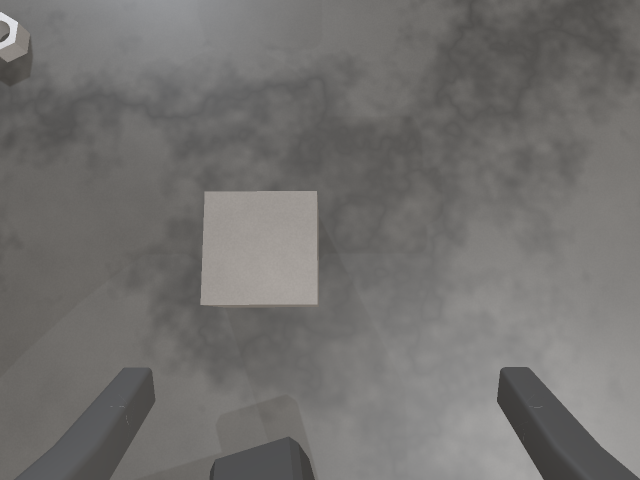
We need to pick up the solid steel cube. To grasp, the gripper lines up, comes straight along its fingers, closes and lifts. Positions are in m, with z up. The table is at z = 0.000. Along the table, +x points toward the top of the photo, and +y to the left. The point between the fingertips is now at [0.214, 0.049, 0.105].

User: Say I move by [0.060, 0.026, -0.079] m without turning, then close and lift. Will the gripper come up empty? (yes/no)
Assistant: no
